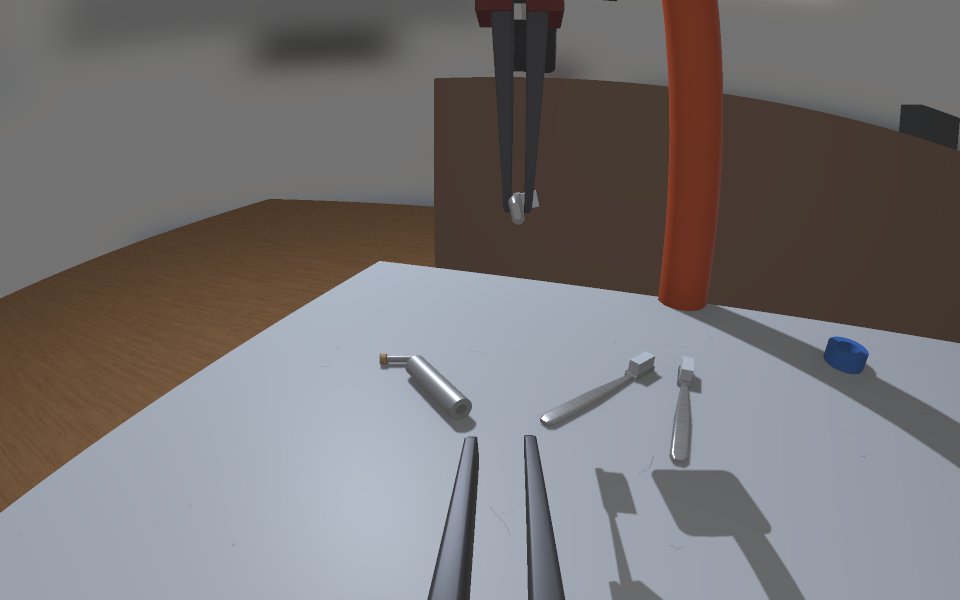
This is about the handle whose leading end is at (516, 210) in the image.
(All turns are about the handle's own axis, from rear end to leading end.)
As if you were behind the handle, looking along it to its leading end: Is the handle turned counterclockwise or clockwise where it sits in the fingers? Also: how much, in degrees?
13.3° clockwise
